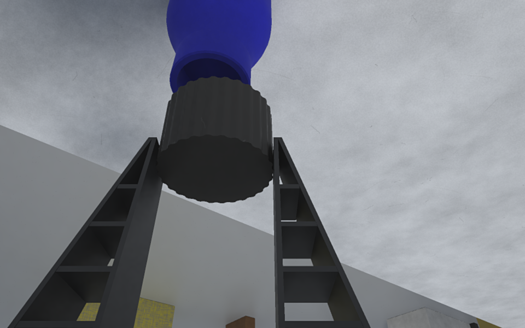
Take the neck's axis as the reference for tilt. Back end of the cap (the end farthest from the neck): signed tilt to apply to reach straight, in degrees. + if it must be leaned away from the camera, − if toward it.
-3°

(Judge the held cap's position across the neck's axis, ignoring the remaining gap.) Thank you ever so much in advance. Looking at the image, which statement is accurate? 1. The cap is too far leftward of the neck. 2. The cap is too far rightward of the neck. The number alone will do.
2

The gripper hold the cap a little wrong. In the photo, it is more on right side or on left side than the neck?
Right side

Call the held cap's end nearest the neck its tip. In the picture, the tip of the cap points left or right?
left

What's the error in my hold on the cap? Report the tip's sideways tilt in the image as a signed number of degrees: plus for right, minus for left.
-2°

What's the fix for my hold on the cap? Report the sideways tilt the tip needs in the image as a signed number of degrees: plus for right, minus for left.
2°
